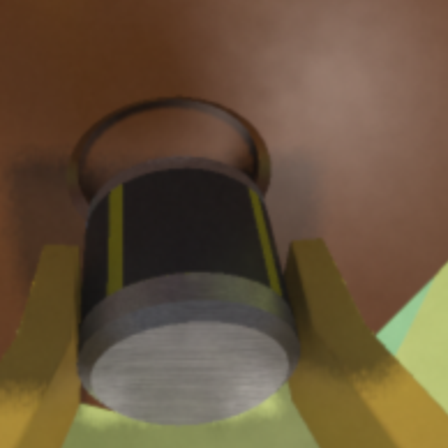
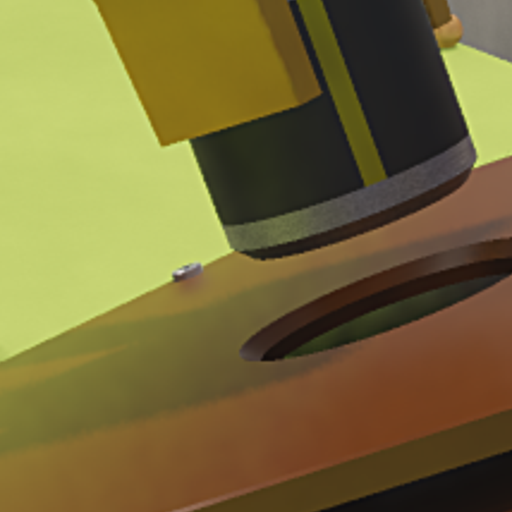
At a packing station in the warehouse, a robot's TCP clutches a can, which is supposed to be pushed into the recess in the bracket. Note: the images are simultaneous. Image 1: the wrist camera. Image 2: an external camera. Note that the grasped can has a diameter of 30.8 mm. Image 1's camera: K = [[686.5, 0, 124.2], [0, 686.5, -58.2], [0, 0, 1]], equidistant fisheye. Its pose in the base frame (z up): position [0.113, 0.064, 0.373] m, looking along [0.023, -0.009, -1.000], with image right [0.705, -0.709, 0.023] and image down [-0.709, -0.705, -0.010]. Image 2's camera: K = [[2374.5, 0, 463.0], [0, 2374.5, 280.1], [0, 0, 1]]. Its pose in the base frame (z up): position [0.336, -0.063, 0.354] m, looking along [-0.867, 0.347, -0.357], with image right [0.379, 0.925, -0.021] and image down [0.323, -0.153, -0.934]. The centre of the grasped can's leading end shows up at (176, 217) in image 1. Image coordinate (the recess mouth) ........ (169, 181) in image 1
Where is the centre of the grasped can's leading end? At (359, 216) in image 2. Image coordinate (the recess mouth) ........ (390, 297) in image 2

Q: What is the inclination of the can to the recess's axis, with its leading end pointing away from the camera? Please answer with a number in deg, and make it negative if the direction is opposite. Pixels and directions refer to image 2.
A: 0
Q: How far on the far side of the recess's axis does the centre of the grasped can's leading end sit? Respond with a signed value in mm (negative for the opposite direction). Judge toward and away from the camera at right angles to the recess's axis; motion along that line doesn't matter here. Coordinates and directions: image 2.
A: -0.6
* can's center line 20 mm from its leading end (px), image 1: (184, 305)
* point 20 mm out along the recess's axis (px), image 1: (176, 258)
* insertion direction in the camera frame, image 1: [0.00, -0.34, 0.94]
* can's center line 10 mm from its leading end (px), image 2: (329, 136)
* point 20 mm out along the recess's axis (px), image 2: (331, 138)
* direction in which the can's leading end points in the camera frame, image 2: [0.34, 0.92, 0.18]
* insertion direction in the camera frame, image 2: [0.34, 0.92, 0.18]
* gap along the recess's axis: 10.3 mm
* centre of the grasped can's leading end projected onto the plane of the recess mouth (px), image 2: (390, 298)
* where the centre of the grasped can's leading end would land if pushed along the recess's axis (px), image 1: (172, 180)
